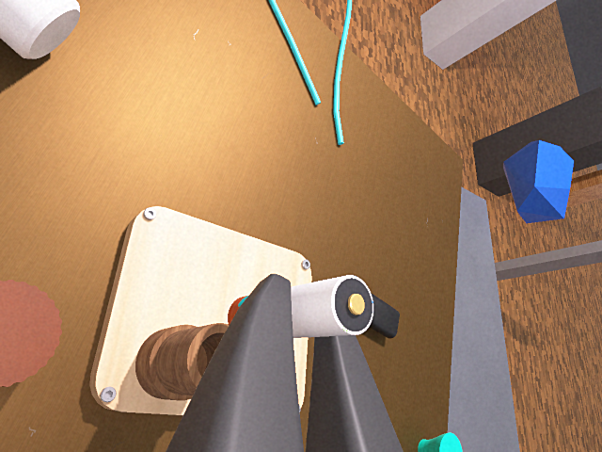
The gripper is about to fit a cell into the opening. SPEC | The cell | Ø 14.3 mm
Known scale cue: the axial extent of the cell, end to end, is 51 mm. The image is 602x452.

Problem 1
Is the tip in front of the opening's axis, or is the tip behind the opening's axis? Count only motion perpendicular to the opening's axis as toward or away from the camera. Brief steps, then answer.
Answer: Tip at (246, 318), opening at (220, 358)
Gap along the axis ≈ 9.7 mm
Pushed straight in, it lands at (231, 321)
Its miss has a component of 14.3 px away from the viewer
Scale that way ≈ 2.62 px/mm
Offset = 14.3 / 2.62 = 5.5 mm
Answer: Behind
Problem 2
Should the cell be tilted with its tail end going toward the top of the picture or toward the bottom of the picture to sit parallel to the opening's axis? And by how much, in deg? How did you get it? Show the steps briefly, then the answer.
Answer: Tip at (246, 318)
50 mm back along its center line: (354, 304)
If it were straight, that would be at (355, 296)
The difference has a component of 8.1 px toward the bottom of the picture
At about 4.19 px/mm, that's 8.1 / 4.19 = 1.9 mm
Its tail end leans asin(1.9 / 50) = 2° that way, so its tip points toward the top of the picture
Answer: 2° up
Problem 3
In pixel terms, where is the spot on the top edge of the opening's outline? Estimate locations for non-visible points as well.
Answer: (217, 332)
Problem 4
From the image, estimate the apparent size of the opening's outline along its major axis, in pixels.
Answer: 53
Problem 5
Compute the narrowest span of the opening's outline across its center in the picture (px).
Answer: 45
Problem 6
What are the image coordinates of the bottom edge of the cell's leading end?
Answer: (248, 340)
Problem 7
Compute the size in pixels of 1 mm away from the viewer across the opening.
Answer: 2.7
